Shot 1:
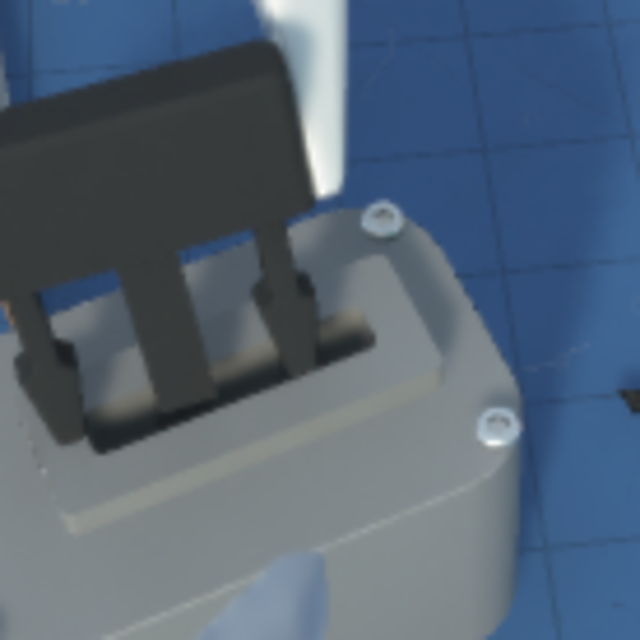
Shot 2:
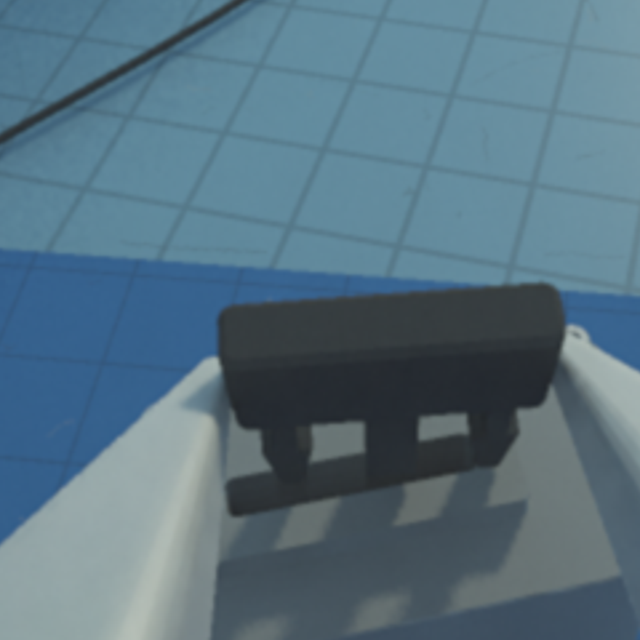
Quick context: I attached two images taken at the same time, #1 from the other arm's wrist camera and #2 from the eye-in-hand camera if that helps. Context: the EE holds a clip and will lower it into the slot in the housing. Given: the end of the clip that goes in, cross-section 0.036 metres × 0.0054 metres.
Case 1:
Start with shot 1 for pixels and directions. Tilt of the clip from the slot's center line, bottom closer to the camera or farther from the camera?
closer
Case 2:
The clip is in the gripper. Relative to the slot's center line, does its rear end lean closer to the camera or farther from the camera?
farther
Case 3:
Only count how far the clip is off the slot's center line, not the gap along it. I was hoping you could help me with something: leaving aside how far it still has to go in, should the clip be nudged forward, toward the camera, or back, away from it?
back
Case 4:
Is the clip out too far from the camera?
No
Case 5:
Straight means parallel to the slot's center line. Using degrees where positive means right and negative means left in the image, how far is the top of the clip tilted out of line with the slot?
-3°
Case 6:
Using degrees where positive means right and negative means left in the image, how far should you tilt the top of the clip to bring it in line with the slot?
3°
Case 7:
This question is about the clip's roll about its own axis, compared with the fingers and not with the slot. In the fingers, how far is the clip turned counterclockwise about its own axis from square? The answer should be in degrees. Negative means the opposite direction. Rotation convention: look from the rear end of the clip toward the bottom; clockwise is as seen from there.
0
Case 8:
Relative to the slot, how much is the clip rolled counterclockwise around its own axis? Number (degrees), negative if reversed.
-7
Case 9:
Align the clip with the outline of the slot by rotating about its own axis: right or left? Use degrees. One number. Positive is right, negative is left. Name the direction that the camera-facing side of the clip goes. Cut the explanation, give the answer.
+7
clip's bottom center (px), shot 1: (184, 392)
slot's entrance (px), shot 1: (230, 379)
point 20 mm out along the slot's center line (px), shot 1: (214, 289)
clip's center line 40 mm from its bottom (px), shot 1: (114, 148)
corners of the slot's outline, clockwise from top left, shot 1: (77, 414), (358, 304), (380, 345), (96, 457)
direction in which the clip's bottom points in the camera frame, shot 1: [0.07, 0.69, 0.72]
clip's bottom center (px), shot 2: (389, 458)
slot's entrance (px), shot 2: (351, 474)
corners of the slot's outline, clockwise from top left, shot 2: (223, 479), (468, 431), (479, 469), (228, 519)
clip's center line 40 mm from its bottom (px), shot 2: (391, 346)
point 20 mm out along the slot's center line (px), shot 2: (341, 398)
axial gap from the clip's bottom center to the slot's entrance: 1.7 mm
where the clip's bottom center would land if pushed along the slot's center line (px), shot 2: (390, 464)
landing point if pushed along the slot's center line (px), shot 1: (186, 400)
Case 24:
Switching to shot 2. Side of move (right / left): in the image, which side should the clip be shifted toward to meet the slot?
Left
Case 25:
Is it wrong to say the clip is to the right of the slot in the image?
No
